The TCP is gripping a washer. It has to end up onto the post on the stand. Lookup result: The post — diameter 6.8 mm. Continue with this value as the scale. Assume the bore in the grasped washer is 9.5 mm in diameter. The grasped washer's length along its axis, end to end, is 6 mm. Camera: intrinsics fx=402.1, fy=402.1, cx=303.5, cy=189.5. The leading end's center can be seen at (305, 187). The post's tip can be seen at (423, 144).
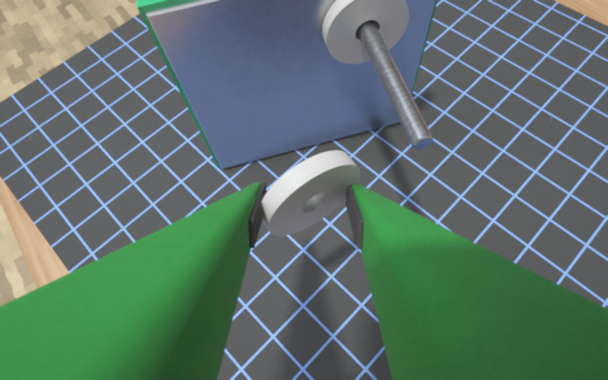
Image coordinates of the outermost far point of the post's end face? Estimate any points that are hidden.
(423, 148)

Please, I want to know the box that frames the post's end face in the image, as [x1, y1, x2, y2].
[414, 138, 432, 149]

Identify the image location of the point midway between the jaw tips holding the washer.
(306, 193)

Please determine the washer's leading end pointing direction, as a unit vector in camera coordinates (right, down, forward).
[-0.53, -0.75, 0.39]

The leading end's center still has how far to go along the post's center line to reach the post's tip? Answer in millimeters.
5 mm

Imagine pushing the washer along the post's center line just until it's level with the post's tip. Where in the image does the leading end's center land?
(301, 174)

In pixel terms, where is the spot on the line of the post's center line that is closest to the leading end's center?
(429, 156)

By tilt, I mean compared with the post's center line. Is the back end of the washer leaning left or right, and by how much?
Right, 16°

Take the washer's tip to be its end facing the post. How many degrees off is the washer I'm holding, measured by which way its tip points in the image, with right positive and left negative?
-16°

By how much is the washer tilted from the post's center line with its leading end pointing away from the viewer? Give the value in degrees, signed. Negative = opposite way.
-6

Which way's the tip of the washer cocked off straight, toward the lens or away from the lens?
Toward
